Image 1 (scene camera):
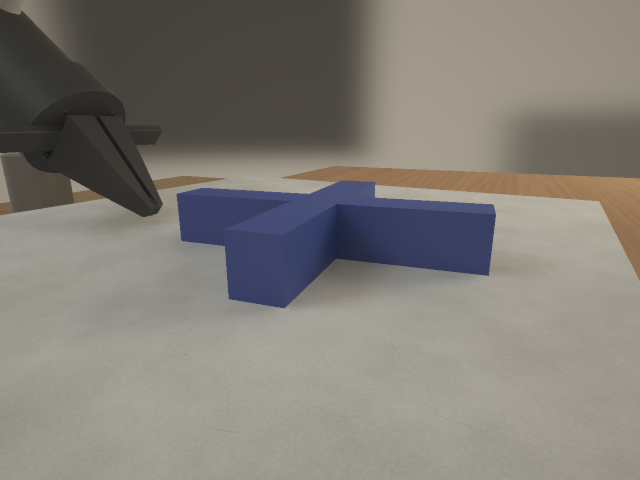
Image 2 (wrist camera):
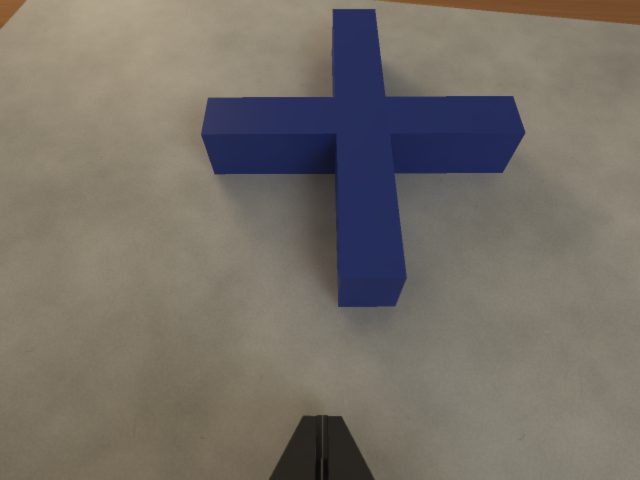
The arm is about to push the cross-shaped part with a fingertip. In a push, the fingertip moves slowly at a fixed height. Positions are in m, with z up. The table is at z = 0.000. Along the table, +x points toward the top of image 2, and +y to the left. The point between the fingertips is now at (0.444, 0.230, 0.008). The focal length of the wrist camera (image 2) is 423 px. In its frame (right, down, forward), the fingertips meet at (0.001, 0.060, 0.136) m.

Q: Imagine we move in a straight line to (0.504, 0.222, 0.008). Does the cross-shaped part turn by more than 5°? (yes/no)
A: no
